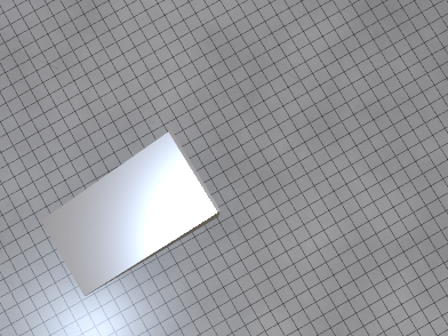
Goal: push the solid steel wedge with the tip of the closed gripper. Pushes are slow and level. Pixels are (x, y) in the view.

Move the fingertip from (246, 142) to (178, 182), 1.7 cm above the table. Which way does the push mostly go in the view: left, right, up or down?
left

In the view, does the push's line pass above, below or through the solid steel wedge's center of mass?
Through it

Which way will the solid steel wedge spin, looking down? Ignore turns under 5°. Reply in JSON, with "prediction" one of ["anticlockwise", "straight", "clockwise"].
{"prediction": "straight"}
